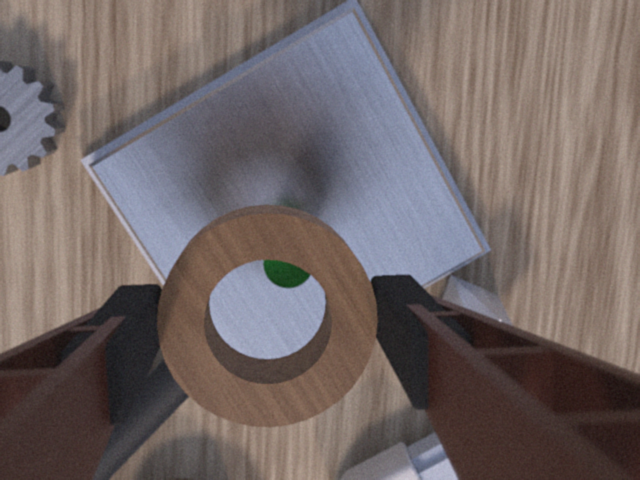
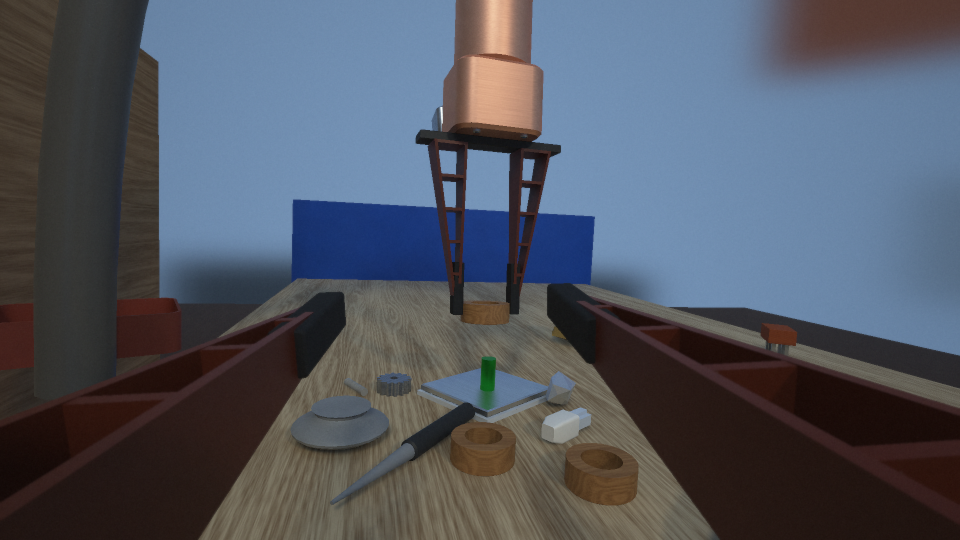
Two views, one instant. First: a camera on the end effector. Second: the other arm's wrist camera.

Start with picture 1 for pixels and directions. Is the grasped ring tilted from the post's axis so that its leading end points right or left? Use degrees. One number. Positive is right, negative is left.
0
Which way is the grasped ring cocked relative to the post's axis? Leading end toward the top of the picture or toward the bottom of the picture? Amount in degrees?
4° down
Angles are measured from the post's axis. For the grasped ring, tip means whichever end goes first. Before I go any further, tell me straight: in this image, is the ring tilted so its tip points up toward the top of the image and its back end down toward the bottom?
No
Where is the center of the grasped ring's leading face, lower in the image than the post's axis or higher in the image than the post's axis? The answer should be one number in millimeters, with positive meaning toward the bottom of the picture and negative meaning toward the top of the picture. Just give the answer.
0.2
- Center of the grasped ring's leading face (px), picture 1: (267, 303)
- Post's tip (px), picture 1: (288, 264)
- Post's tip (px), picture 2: (488, 358)
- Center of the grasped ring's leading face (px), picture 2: (484, 321)
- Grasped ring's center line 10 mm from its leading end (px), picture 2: (485, 307)
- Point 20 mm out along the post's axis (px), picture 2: (490, 331)
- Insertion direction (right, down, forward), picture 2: [-0.05, 1.00, 0.07]
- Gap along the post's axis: 27.4 mm
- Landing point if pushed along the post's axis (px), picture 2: (482, 358)
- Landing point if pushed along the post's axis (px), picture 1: (266, 265)
